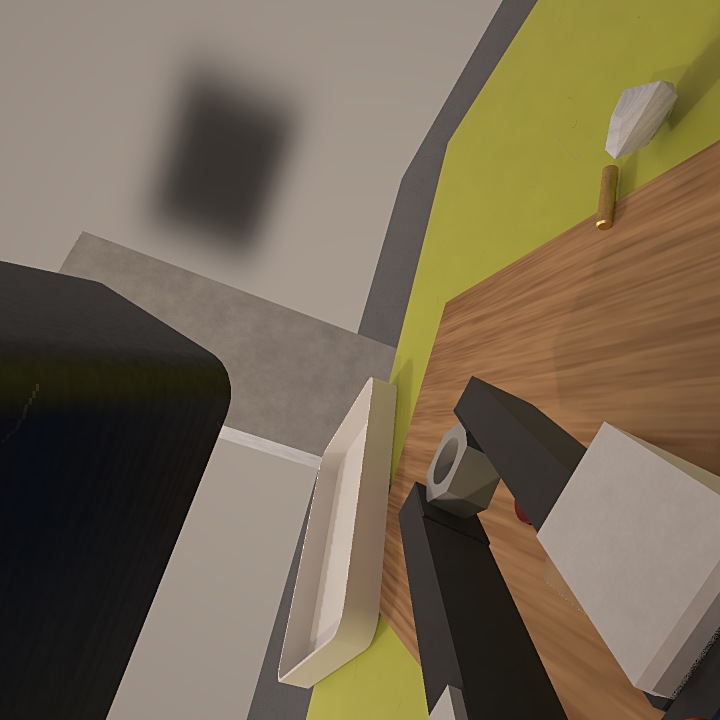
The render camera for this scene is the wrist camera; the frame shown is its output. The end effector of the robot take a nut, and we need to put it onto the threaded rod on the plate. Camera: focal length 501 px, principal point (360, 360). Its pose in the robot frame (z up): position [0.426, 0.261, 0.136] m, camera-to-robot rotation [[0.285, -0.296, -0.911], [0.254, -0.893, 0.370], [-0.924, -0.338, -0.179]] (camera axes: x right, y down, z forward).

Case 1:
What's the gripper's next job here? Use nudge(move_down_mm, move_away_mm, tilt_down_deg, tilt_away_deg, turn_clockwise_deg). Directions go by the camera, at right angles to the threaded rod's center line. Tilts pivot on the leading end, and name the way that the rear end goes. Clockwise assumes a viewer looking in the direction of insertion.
nudge(1.6, -5.6, 6, -5, 0)

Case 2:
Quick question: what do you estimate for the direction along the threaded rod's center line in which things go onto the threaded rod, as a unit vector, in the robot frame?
[0.00, 0.00, -1.00]

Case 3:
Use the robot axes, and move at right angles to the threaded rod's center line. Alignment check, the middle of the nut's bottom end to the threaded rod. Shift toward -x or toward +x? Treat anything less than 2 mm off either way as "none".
+x

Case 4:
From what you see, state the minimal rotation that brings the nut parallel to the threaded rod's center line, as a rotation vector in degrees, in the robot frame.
[7, 3, 0]

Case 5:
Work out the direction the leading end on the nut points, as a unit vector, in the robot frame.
[0.06, -0.12, -0.99]

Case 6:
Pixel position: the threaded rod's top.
(527, 498)

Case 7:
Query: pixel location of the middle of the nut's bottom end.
(482, 477)

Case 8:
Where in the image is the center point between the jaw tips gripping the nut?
(463, 460)

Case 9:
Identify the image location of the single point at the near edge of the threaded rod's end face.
(540, 502)

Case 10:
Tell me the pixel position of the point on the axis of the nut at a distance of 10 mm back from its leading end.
(455, 465)

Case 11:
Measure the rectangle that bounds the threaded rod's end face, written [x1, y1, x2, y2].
[514, 476, 541, 521]

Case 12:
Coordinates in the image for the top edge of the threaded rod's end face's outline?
(533, 476)

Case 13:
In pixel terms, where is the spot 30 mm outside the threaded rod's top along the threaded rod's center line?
(443, 470)

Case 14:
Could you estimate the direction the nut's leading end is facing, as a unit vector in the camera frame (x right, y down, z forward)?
[0.90, 0.42, 0.08]

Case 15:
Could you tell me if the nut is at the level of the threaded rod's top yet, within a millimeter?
No

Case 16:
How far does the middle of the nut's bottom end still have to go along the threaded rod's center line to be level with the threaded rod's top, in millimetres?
13.9 mm

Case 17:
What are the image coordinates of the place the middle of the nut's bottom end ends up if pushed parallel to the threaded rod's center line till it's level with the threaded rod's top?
(519, 490)

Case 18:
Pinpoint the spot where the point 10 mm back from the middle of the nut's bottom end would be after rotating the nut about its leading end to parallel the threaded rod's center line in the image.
(455, 468)

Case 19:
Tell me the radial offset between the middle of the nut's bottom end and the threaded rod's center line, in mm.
5.8 mm
